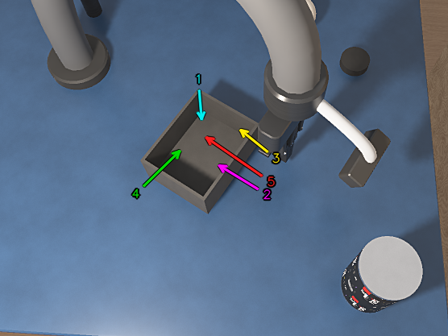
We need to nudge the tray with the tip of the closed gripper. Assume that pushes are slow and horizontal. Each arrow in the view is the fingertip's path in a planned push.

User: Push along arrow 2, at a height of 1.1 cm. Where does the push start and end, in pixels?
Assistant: From (257, 188) to (219, 165)

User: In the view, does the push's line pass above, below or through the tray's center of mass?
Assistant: Through it

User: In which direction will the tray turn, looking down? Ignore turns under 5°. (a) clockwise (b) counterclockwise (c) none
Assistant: c
